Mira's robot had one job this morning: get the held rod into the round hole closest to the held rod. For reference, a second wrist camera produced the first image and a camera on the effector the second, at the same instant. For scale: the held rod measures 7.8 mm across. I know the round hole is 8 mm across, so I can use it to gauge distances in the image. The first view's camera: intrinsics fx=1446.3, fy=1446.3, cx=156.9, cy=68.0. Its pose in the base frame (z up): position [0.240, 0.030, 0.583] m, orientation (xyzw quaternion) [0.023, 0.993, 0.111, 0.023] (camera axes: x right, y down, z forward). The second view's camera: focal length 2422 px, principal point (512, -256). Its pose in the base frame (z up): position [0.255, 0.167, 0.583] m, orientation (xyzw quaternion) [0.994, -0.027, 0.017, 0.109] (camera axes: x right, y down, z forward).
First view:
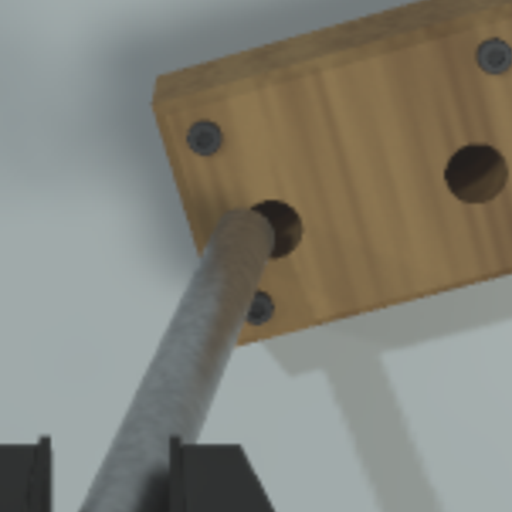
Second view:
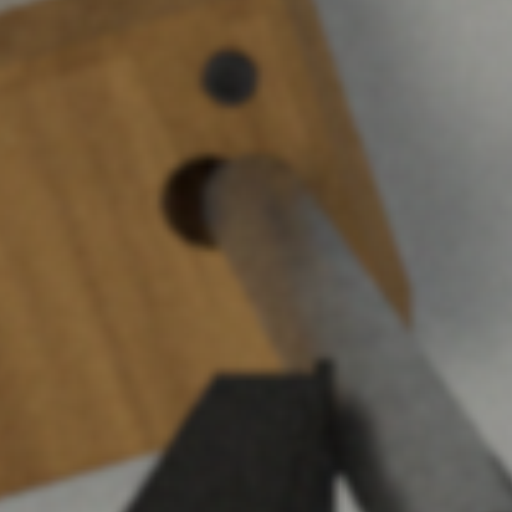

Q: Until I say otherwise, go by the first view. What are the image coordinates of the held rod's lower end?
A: (245, 235)
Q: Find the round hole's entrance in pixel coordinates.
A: (271, 229)
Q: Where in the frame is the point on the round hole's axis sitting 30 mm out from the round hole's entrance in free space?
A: (281, 320)
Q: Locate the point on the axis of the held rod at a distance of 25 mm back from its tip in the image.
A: (200, 337)
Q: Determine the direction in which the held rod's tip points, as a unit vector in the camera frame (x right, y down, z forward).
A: [0.25, -0.35, 0.90]
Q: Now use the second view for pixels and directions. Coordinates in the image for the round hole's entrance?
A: (210, 202)
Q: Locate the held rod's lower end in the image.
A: (254, 202)
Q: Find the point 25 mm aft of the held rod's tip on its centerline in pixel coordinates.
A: (309, 293)
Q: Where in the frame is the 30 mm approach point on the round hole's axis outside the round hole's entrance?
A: (174, 383)
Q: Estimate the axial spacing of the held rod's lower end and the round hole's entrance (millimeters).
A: 1
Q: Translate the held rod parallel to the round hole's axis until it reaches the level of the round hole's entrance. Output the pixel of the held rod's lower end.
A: (254, 196)
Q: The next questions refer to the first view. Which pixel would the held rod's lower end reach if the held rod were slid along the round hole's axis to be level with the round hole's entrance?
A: (244, 232)
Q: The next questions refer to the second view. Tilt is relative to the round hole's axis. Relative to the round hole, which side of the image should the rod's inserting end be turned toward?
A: Right
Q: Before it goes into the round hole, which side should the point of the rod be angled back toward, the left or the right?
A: It should be angled back toward the right.
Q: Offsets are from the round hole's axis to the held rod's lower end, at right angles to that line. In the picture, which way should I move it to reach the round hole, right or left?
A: left
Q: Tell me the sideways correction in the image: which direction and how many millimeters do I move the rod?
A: Left, 3 mm
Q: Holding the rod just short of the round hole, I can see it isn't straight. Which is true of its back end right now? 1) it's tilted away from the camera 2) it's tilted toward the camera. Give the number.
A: 2
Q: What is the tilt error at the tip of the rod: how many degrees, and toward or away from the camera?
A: 11° away from the camera
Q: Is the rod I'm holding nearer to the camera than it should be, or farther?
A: It's nearer than it should be.
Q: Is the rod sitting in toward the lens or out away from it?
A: in
